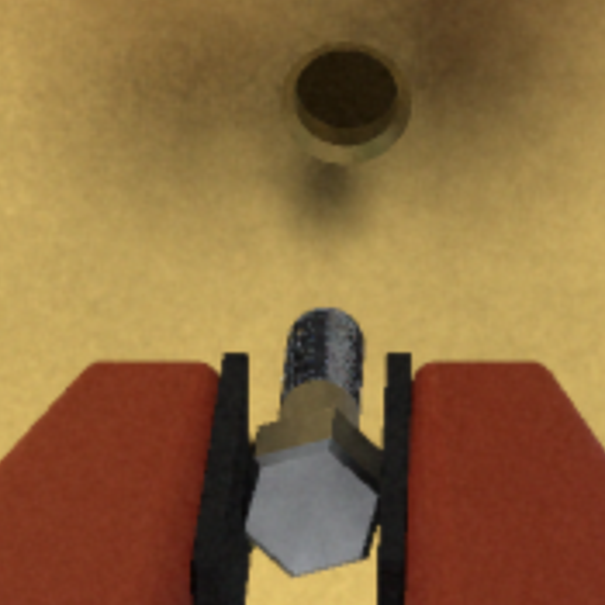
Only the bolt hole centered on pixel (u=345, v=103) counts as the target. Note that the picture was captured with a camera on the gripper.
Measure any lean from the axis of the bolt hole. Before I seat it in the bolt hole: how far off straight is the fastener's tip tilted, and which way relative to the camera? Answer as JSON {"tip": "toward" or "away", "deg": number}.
{"tip": "away", "deg": 3.9}
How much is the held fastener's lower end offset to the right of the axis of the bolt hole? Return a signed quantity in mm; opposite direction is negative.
-0.2
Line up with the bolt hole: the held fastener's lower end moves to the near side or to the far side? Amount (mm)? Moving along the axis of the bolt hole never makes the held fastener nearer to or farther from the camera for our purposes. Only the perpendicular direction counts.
near side, 9.9 mm
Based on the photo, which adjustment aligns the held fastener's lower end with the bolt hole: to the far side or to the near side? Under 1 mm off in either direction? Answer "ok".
near side
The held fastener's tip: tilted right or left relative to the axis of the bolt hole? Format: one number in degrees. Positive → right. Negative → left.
0.5
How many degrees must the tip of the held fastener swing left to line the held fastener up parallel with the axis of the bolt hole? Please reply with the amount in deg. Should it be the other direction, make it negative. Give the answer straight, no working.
0.5
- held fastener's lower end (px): (325, 341)
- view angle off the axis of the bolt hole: 23.4 deg
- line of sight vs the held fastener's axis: 23.3 deg
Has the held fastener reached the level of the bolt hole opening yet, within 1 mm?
no
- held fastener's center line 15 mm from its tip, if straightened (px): (316, 490)
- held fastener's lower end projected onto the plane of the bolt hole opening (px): (330, 275)
